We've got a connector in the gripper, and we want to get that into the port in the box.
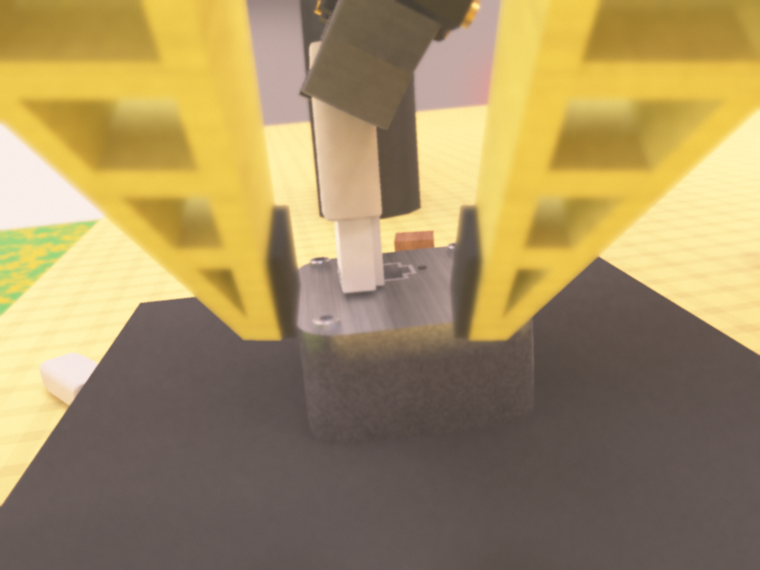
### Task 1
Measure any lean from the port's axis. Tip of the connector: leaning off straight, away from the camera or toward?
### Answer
Toward
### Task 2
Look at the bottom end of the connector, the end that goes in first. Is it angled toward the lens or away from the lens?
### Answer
toward
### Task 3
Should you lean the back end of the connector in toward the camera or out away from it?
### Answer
toward
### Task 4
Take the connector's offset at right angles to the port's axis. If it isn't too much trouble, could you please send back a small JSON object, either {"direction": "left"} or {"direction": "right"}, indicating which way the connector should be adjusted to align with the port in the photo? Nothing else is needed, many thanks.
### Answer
{"direction": "right"}
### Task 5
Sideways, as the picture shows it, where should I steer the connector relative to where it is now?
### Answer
Further right
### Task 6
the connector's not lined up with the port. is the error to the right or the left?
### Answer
to the left
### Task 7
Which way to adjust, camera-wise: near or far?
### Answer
Far.
